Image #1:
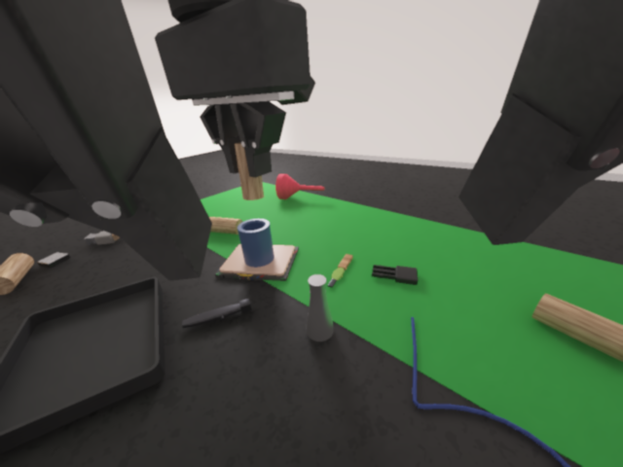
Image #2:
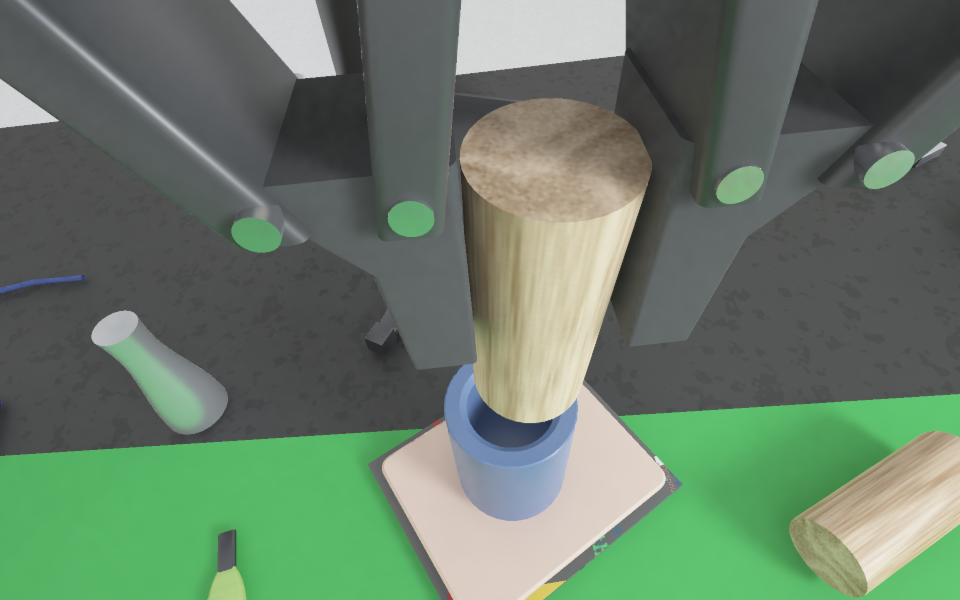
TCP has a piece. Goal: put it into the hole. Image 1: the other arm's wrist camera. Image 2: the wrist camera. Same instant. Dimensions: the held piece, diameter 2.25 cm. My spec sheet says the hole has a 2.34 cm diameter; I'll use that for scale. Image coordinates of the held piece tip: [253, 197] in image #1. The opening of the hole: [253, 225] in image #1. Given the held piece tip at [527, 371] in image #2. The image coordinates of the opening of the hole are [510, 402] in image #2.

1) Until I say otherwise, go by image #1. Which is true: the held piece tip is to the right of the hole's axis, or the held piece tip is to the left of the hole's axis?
Right
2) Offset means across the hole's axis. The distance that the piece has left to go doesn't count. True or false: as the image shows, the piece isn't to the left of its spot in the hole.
True
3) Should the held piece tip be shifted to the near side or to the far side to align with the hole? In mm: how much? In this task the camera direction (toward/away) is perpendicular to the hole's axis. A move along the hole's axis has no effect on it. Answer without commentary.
7.2 mm to the near side
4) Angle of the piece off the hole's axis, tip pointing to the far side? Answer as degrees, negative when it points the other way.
-3
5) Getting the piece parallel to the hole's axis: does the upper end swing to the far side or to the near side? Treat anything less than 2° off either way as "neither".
Near side
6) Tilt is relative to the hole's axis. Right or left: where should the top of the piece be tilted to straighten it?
left
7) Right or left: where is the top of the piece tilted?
right
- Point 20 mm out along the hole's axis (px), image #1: [250, 208]
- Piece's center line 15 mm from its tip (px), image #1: [251, 183]
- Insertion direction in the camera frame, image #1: [0.06, 0.88, 0.47]
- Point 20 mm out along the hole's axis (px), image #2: [509, 361]
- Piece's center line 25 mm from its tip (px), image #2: [536, 302]
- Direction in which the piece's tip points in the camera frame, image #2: [0.02, 0.58, 0.81]
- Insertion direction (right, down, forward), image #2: [0.05, 0.63, 0.78]
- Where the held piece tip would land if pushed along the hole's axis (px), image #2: [525, 431]
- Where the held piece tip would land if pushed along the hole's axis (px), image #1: [257, 221]
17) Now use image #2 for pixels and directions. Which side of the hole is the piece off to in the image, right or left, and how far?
Right, 3.9 mm
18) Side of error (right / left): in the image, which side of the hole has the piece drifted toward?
Right
